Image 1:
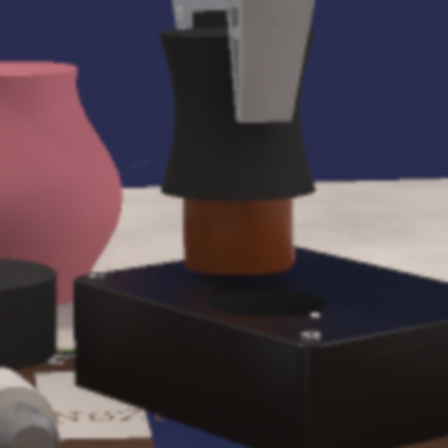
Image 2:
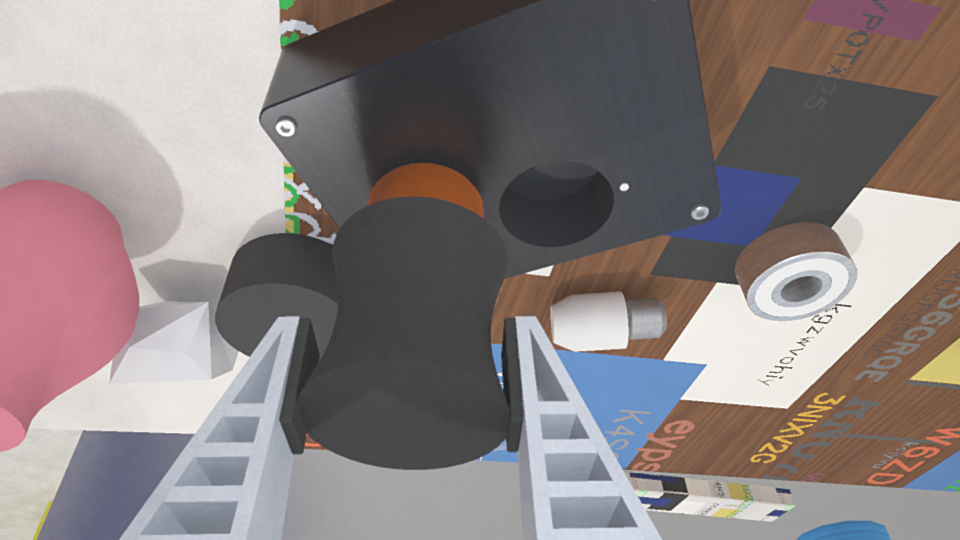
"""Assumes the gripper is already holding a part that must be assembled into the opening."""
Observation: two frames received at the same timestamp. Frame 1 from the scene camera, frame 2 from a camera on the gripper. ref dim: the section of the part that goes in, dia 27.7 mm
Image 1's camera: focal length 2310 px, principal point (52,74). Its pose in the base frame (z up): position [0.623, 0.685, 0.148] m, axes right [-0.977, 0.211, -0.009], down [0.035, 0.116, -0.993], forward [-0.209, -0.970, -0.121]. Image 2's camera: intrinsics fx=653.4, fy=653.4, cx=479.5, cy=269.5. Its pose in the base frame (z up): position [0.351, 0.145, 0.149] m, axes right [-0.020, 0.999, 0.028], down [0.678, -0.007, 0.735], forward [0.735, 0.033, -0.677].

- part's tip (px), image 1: (238,265)
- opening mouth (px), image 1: (267,303)
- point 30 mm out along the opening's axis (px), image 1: (267,177)
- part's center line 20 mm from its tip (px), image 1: (237,186)
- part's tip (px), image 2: (426,206)
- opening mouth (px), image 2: (556,206)
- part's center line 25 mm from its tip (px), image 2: (418,283)
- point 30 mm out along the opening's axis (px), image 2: (570,298)
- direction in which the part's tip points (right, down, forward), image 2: [0.01, -0.73, 0.68]
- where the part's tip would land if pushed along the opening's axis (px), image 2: (426,199)
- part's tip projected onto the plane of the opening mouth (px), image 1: (238,275)

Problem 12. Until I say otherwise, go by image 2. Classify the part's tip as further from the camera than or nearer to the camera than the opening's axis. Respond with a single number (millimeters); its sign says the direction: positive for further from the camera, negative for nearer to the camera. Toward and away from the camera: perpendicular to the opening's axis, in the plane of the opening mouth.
-5.1

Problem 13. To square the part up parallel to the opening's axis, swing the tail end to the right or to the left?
right

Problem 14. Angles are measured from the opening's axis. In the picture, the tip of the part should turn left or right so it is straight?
left

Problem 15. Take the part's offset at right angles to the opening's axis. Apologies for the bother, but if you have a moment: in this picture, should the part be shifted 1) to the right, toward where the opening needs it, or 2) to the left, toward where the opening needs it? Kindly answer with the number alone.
1

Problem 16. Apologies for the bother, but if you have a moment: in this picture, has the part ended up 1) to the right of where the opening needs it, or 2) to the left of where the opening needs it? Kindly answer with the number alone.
2

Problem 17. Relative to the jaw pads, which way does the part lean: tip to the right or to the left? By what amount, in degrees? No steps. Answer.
2° right

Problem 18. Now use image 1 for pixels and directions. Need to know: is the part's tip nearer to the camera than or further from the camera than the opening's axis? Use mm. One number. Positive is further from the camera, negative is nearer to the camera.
31.5

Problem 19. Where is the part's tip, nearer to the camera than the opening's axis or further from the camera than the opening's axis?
further
